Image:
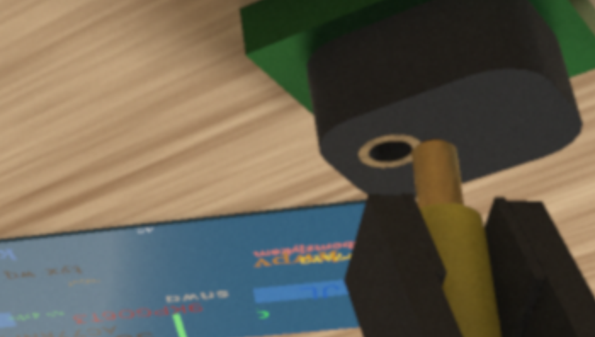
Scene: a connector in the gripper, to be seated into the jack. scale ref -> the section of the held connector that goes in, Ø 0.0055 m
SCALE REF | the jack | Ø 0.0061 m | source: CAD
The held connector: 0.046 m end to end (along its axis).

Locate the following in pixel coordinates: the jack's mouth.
[390, 151]

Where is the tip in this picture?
[433, 146]

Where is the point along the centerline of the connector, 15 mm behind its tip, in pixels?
[447, 251]

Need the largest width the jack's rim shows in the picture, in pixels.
45

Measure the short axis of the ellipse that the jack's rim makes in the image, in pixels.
22

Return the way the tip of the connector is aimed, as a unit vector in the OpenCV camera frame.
[0.08, -0.79, 0.61]

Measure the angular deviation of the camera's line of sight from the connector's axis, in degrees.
58

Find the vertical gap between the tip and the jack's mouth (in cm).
0.74

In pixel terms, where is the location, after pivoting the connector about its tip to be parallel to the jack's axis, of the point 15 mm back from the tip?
[456, 252]

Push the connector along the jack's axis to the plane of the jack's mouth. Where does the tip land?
[422, 98]

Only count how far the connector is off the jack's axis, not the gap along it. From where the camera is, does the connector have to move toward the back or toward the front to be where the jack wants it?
back

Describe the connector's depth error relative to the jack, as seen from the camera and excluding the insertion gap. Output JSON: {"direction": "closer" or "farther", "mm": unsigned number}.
{"direction": "closer", "mm": 12.2}

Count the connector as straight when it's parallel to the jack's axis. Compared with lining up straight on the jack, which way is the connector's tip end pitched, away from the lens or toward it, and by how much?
Away from the lens, 3°
